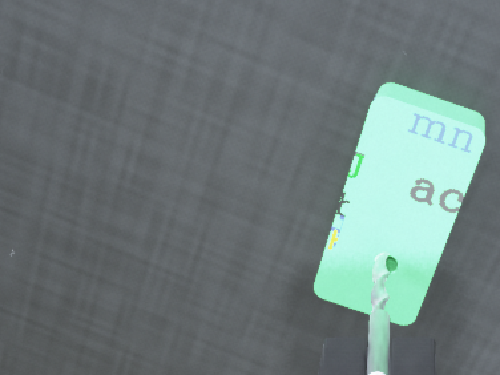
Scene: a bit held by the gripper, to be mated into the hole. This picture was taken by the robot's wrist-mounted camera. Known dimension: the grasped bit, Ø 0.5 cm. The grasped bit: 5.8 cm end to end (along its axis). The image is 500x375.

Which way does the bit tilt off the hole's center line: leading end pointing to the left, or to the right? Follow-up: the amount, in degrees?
left, 6.3°
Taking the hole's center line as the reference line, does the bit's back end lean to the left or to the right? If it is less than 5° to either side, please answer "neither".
right
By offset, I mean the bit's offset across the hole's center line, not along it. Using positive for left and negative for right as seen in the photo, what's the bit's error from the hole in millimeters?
+2 mm
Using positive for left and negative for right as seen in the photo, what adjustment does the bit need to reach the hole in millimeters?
-2 mm
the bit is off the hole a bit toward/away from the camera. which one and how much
toward, 4 mm
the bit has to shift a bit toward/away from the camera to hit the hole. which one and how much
away, 4 mm
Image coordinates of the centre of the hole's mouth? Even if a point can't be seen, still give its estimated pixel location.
[388, 264]
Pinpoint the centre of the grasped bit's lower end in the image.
[381, 256]
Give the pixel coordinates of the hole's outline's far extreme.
[385, 272]
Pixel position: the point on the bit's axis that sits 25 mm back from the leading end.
[380, 301]
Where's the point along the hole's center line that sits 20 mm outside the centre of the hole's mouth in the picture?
[379, 298]
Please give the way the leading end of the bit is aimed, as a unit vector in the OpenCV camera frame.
[0.01, -0.43, 0.90]
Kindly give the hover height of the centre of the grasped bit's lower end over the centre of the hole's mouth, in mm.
4 mm
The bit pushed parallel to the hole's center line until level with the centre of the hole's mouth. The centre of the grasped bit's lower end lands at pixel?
[383, 251]
